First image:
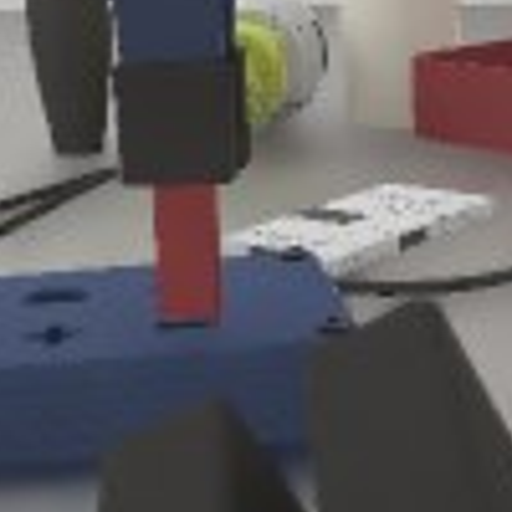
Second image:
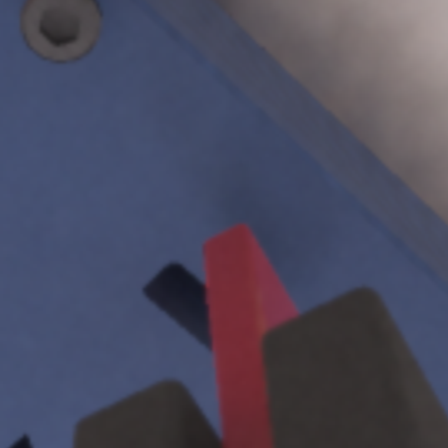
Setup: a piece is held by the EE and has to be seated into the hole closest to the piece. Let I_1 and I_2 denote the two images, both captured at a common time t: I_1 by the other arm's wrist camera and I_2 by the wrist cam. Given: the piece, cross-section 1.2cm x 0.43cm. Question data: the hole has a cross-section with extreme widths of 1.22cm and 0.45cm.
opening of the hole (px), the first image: (186, 324)
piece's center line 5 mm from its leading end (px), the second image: (260, 317)
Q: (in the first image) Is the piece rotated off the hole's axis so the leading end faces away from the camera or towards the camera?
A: away
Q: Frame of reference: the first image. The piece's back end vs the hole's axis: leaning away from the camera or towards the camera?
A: towards
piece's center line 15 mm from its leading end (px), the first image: (187, 240)
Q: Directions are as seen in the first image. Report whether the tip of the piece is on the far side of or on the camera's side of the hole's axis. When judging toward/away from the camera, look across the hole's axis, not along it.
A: camera's side
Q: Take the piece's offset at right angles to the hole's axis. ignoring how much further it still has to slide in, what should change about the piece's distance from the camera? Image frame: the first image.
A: make it farther
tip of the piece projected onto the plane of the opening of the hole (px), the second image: (253, 266)
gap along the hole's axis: 4.0 mm
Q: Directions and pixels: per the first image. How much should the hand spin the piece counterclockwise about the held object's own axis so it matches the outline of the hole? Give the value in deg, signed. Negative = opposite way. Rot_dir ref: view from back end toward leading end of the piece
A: 17
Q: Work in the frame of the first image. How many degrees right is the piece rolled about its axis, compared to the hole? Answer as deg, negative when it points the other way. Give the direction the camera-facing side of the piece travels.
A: -17
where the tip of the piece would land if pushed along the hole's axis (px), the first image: (191, 334)
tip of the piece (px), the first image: (190, 314)
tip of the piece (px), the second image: (255, 289)
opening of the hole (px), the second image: (206, 316)
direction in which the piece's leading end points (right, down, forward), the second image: [-0.02, -0.38, 0.92]
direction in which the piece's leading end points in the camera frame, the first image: [0.04, 0.96, 0.28]
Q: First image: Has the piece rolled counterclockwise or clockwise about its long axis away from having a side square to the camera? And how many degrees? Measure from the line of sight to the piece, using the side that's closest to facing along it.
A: Unclear from this view: somewhere between 32° clockwise and 7° counterclockwise. I'd look again from closer, or from another side.
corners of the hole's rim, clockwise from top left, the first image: (155, 323), (216, 318), (218, 325), (156, 330)
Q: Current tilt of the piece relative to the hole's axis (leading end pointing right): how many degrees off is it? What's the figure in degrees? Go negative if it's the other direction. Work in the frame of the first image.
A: -1
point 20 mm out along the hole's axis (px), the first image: (179, 226)
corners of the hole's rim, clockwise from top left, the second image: (138, 290), (174, 258), (272, 342), (236, 373)
